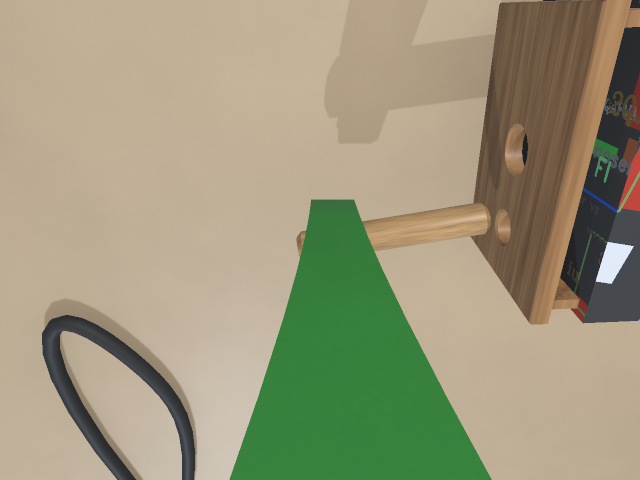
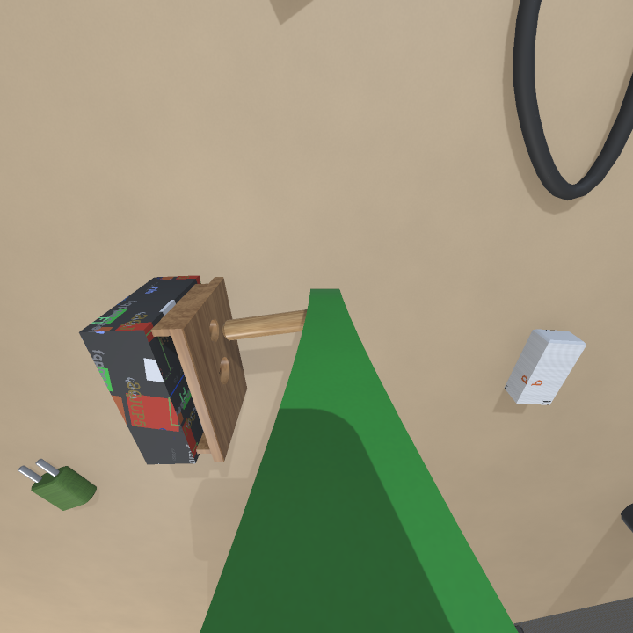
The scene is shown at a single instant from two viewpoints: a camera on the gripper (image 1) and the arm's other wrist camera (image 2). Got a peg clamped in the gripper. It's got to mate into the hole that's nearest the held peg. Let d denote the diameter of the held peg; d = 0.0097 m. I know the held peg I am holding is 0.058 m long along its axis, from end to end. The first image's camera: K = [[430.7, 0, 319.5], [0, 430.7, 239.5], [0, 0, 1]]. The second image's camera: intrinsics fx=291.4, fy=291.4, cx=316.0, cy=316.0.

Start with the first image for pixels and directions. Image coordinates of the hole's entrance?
(502, 227)
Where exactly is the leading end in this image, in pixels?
(486, 217)
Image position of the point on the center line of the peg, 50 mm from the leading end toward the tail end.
(323, 243)
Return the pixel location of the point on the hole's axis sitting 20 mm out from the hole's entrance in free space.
(435, 230)
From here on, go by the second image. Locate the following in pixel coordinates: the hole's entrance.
(214, 330)
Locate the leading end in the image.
(225, 330)
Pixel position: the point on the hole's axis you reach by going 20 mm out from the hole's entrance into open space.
(257, 329)
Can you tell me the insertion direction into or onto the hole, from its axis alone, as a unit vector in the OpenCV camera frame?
[-1.00, 0.04, 0.03]
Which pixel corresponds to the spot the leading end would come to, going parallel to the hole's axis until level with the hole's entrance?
(217, 330)
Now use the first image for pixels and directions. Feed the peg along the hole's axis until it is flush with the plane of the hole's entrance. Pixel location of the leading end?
(499, 216)
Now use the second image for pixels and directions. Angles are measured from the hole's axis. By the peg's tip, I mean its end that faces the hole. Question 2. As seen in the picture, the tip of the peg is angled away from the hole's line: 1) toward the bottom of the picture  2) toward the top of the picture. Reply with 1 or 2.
1
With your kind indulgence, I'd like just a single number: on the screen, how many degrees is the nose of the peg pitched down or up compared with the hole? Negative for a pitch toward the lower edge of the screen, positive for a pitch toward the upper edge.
-5°
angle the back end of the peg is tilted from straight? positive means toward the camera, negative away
+5°
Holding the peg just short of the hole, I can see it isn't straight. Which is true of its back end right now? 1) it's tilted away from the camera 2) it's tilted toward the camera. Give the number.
2
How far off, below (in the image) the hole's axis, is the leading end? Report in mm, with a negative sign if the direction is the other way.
0.1
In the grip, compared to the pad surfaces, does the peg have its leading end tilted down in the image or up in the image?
down
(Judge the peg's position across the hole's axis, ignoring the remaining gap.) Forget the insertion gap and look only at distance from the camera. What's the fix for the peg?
Move it toward the camera.
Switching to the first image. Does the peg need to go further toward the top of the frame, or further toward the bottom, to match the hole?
Further toward the bottom
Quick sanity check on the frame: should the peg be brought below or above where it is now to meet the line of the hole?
Below
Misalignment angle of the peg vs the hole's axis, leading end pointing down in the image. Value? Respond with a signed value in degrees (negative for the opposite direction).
-7
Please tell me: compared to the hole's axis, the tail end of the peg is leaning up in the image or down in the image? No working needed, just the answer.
down
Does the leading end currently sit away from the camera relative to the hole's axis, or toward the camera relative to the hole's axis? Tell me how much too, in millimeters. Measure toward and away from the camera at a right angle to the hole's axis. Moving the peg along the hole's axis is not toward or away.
away, 1.9 mm
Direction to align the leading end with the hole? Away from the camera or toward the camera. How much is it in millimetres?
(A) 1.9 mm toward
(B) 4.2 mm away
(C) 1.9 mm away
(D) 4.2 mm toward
A
